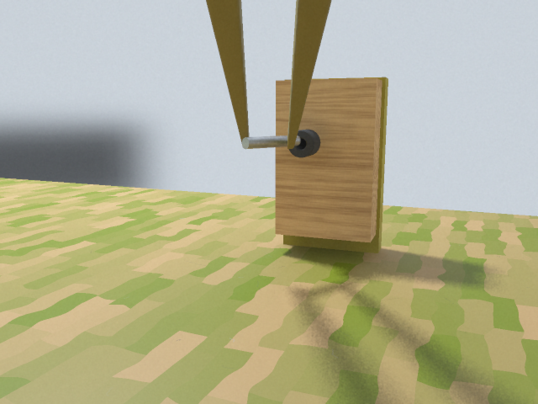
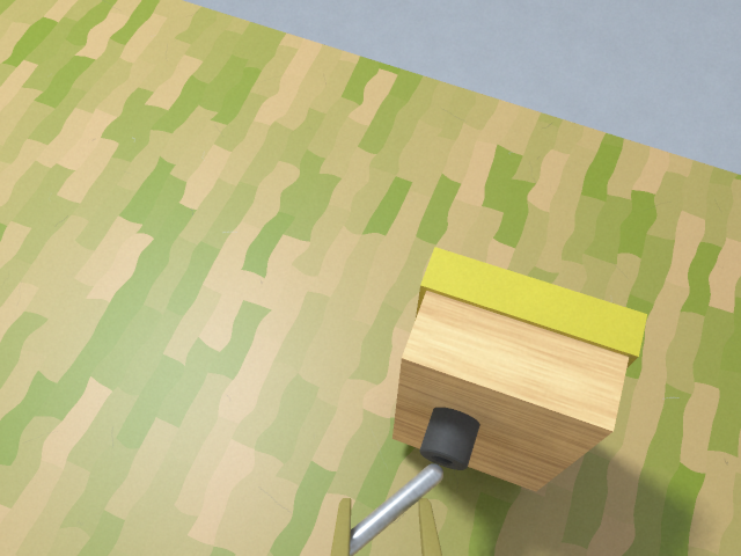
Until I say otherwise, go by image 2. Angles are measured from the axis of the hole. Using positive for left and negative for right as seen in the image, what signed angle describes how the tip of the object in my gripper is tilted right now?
-31°
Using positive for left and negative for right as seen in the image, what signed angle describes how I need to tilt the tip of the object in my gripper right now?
31°
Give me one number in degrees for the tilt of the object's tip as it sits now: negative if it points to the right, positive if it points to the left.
-31°
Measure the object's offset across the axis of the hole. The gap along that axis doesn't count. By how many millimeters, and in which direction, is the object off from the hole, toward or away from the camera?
1.6 mm toward the camera
